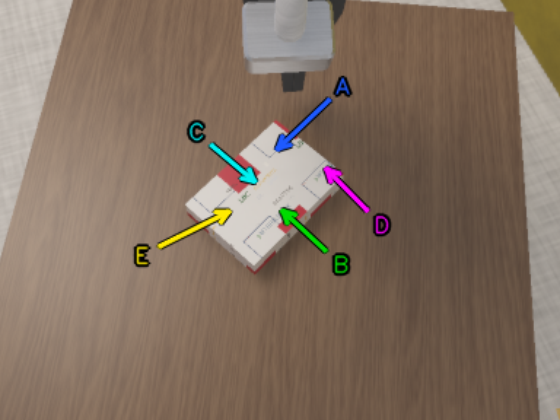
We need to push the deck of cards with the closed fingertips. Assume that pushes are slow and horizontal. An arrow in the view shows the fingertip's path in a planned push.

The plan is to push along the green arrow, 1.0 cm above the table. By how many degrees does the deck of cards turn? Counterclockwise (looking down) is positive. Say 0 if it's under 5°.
0
